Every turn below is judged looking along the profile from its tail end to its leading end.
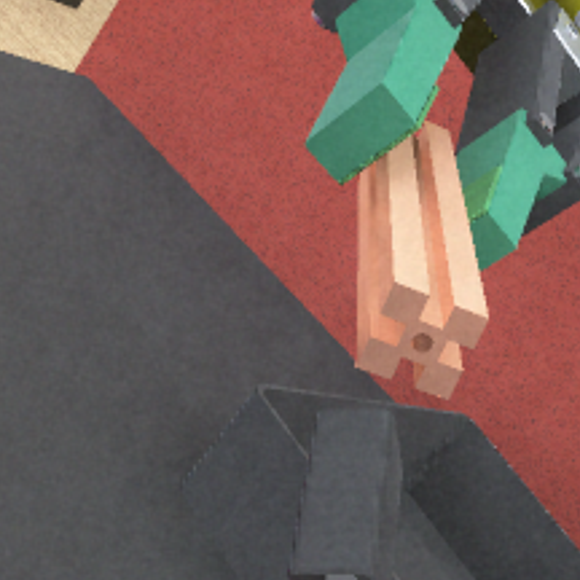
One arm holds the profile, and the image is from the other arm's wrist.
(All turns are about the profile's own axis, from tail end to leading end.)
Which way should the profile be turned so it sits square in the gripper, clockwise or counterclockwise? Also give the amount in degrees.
Counterclockwise, 27 degrees
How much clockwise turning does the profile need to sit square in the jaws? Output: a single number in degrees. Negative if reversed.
-27
